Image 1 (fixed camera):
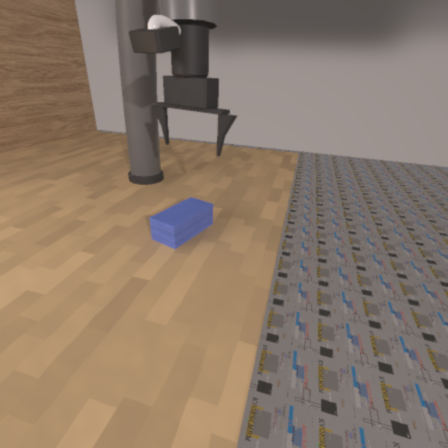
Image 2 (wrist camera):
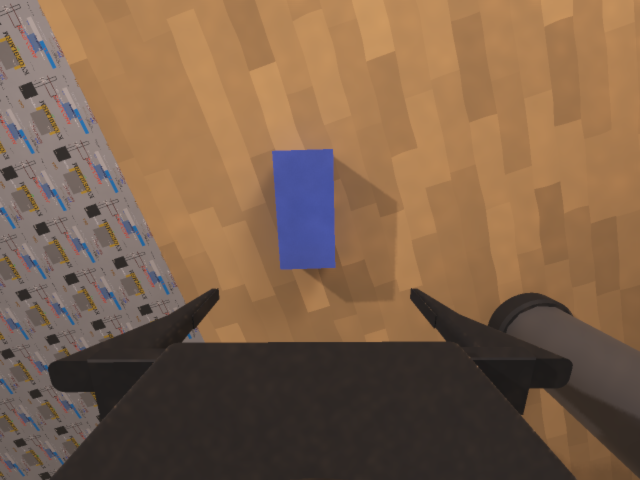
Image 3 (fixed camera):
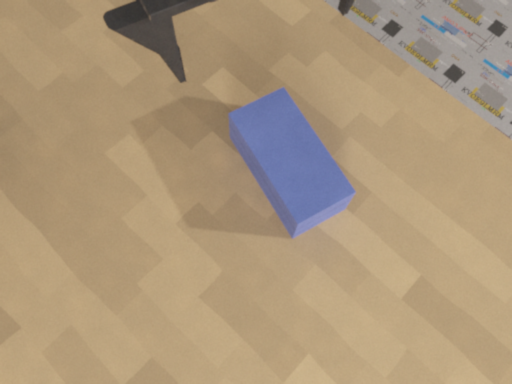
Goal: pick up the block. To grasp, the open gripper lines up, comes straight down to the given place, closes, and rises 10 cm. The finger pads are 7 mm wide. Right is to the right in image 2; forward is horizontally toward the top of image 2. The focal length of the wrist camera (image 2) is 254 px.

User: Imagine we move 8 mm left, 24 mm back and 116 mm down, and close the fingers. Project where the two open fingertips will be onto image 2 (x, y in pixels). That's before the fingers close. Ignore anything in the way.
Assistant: [255, 267] and [360, 267]

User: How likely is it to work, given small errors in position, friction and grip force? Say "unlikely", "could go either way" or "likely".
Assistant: unlikely

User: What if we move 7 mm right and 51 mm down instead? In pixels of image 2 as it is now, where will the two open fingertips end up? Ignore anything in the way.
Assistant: [253, 264] and [395, 264]

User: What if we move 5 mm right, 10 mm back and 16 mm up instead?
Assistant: [219, 324] and [430, 324]
